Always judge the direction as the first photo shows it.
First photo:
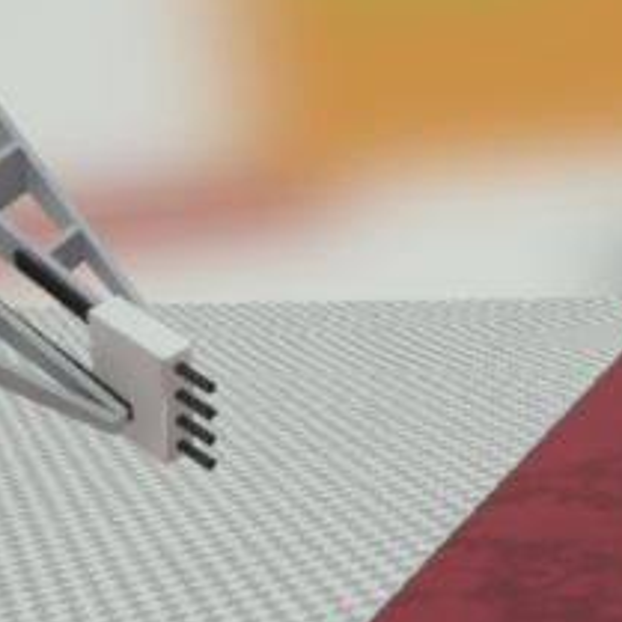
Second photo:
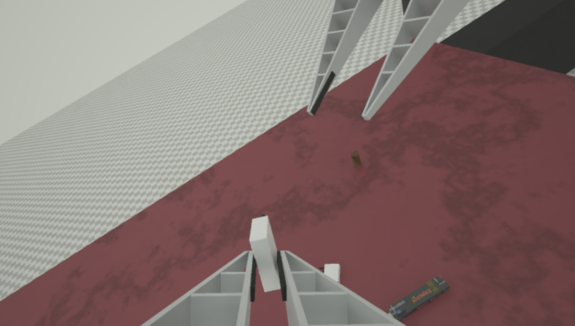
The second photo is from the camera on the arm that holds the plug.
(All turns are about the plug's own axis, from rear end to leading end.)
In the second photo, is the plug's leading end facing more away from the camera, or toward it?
away

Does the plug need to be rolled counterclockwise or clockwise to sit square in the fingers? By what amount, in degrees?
counterclockwise, 15°
